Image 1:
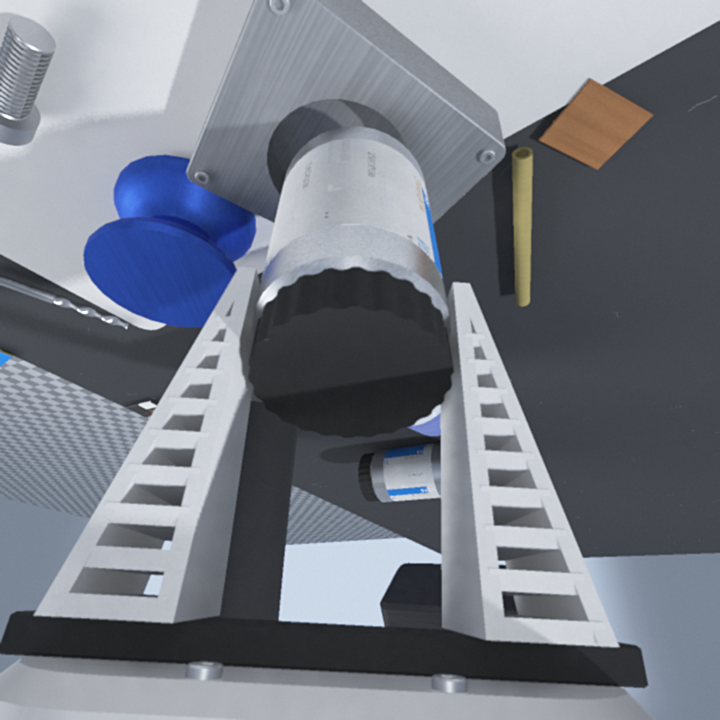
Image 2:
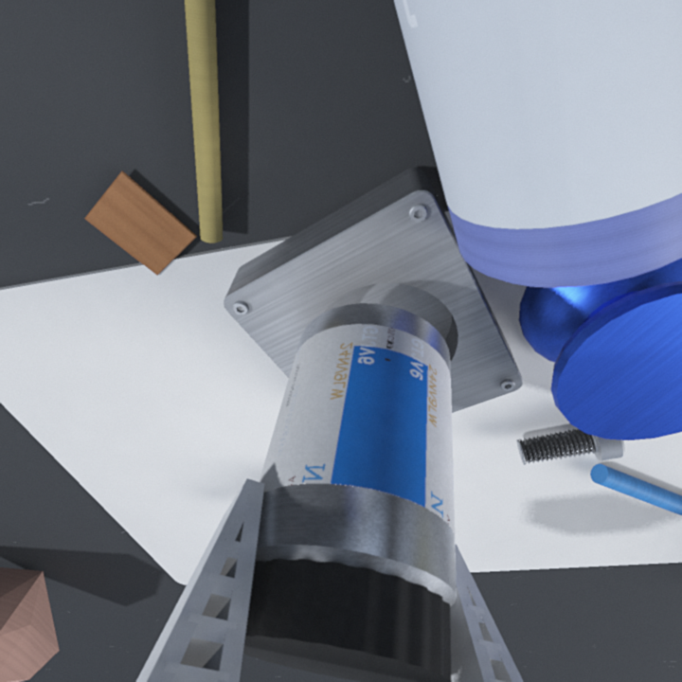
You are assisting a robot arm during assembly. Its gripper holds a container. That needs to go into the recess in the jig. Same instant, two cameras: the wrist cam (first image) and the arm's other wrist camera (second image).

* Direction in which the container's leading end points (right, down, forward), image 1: [0.00, -0.74, 0.67]
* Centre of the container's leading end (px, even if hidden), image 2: (373, 354)
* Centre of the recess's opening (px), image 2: (385, 344)
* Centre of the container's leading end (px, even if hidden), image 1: (354, 197)
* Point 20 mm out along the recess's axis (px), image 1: (334, 209)

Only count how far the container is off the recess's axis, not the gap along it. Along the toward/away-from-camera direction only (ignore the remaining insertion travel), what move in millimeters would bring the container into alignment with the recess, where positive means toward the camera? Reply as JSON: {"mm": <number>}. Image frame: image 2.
{"mm": -5.0}

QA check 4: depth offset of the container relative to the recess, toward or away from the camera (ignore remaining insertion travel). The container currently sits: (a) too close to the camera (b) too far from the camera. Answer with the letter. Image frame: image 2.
a
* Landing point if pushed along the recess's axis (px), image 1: (356, 176)
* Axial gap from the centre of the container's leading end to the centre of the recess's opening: 10.8 mm

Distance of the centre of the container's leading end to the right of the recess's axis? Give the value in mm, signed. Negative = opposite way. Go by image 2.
-4.1

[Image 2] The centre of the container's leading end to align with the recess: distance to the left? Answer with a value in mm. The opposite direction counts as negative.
-4.1

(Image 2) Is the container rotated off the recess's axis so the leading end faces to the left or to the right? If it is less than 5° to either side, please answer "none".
Right

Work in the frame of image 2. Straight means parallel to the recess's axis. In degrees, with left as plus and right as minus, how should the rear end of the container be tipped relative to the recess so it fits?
-7°
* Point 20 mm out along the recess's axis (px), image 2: (387, 385)
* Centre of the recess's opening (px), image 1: (338, 170)
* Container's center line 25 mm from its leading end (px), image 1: (353, 239)
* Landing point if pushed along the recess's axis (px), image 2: (372, 333)
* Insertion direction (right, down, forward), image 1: [0.04, -0.85, 0.52]

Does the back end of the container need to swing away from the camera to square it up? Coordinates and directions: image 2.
No

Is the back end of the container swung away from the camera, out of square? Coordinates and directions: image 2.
Yes
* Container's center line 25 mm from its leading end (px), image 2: (364, 421)

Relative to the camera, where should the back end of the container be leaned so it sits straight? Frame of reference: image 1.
Away from the camera

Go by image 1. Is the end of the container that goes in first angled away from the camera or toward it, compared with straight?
away
